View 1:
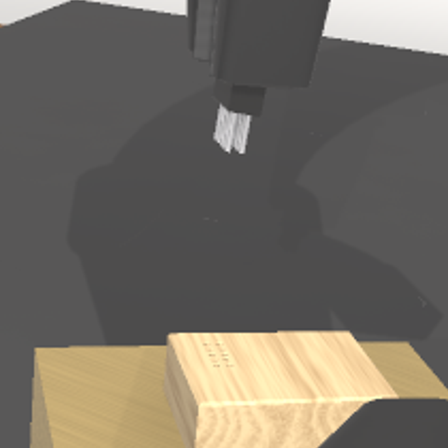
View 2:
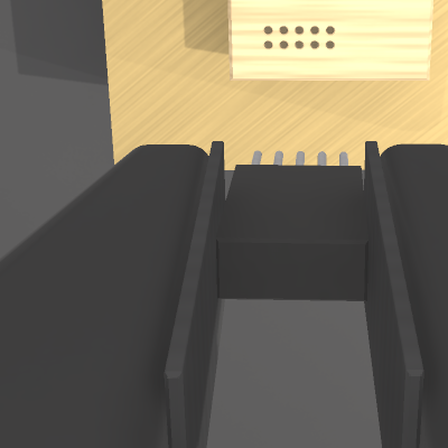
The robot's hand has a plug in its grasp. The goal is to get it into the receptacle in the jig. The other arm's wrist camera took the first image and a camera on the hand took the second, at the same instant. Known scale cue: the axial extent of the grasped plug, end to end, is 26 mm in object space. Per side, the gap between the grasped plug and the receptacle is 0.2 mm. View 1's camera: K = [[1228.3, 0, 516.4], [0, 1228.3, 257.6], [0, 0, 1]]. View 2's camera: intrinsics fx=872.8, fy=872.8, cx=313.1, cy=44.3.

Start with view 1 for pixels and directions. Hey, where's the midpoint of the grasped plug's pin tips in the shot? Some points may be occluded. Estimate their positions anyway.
[228, 146]
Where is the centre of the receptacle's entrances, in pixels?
[217, 354]
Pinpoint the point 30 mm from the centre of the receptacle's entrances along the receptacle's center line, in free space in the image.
[231, 208]
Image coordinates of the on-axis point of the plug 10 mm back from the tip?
[238, 93]
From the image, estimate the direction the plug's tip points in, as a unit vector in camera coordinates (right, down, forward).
[-0.23, 0.95, 0.22]
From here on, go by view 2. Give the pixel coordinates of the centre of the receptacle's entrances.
[299, 37]
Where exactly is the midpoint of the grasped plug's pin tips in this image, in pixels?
[300, 165]
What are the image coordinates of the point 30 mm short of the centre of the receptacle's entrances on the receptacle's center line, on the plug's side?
[300, 111]
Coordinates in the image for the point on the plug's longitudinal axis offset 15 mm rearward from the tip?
[296, 219]
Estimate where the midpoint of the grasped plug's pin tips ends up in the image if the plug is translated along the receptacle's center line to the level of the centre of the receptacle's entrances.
[299, 47]
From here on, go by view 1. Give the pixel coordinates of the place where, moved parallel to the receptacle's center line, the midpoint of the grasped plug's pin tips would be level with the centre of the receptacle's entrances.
[209, 354]
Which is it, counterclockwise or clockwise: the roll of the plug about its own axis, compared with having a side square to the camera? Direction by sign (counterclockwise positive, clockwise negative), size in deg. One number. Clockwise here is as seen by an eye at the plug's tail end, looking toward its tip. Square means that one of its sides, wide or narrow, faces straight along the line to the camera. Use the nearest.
14.0
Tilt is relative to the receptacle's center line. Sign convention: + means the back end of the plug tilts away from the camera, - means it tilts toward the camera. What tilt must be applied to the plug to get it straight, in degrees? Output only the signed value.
-3.3
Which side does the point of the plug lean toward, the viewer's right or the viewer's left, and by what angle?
The viewer's left, 5.0°
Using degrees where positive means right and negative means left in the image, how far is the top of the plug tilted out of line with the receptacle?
5.0°
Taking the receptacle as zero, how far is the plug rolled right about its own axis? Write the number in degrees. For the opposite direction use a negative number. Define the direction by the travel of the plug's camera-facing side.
0.0
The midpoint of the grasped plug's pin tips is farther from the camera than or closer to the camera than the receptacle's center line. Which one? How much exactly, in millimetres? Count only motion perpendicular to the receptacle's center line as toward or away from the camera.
0.4 mm closer
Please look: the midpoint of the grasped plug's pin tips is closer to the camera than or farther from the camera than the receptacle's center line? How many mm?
0.4 mm closer
